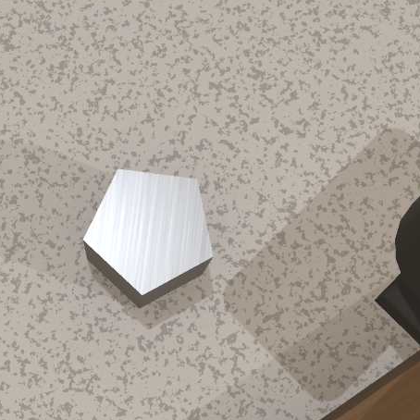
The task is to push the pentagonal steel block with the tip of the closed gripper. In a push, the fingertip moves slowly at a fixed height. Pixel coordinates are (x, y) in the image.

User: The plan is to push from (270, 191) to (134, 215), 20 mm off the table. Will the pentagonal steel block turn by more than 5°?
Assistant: Yes.

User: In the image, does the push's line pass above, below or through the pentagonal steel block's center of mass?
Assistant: Above it

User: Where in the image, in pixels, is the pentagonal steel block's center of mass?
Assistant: (148, 238)
